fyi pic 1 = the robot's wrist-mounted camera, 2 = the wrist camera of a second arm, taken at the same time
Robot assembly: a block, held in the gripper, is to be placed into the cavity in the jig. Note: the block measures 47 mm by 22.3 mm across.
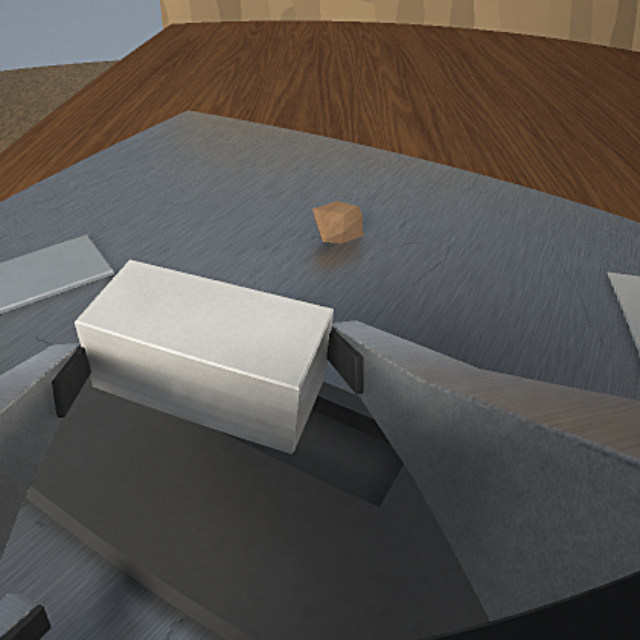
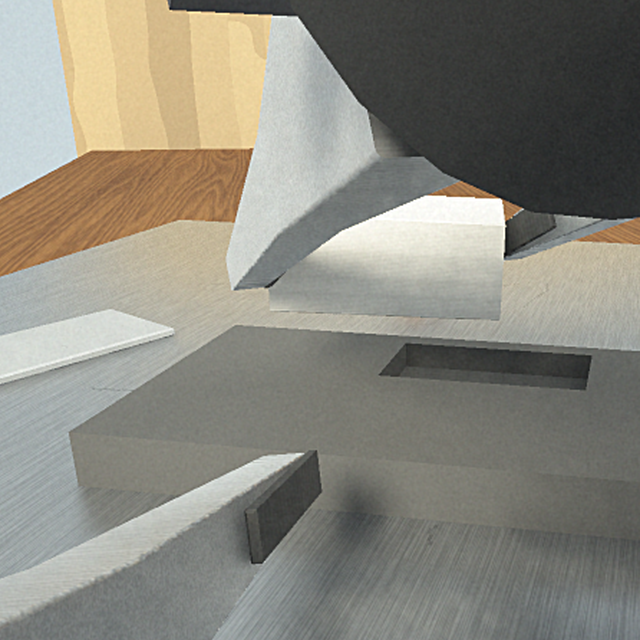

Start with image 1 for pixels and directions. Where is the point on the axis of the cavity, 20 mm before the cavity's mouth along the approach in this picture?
[316, 374]
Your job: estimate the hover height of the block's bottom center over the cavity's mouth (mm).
19.5 mm
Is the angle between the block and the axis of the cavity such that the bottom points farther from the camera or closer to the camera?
Farther
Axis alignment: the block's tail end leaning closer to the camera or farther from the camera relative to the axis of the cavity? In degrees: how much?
Closer, 4.0 degrees
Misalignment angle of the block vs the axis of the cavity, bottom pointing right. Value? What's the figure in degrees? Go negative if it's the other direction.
-1.1
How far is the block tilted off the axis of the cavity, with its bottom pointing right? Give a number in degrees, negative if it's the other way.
-1.1
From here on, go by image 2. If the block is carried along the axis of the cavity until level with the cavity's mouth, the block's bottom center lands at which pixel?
[394, 381]
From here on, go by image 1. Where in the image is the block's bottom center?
[208, 383]
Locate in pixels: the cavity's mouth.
[311, 432]
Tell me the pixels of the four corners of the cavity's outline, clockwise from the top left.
[255, 369], [418, 437], [379, 507], [205, 423]
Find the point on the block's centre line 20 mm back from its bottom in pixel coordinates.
[203, 317]
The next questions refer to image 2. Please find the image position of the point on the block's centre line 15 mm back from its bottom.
[391, 231]
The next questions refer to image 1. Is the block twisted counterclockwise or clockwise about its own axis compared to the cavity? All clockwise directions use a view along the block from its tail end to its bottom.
Counterclockwise
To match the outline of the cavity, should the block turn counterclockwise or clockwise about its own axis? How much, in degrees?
Clockwise, 11.3 degrees
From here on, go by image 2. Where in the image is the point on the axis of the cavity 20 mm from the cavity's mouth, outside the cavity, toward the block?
[489, 284]
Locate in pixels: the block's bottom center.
[391, 298]
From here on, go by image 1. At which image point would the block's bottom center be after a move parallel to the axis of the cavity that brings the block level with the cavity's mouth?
[213, 439]
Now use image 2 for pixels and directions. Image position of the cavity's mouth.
[489, 365]
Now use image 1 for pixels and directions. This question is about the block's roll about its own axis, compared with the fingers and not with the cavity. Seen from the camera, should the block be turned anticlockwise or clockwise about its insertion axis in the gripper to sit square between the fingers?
Anticlockwise
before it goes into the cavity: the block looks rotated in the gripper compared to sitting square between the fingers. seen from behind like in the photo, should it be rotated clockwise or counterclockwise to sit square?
counterclockwise
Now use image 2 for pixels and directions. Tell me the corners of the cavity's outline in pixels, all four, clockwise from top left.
[405, 343], [592, 355], [585, 390], [377, 375]
